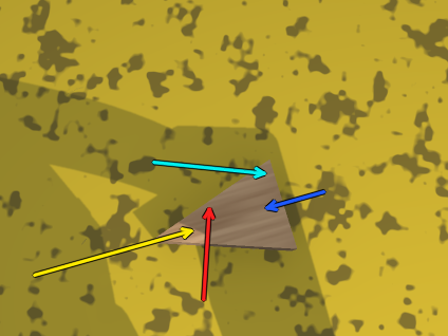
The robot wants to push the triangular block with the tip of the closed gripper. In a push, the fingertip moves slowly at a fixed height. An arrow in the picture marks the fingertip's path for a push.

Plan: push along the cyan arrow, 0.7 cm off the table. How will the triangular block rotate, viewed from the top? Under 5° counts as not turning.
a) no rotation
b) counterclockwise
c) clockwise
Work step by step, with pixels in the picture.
The push goes from (153, 162) to (263, 173).
In the picture, it goes mostly right.
The center of mass is at (239, 217).
The push's line passes above the center of mass.
Pushing right, above the center of mass, turns it clockwise.
Answer: c
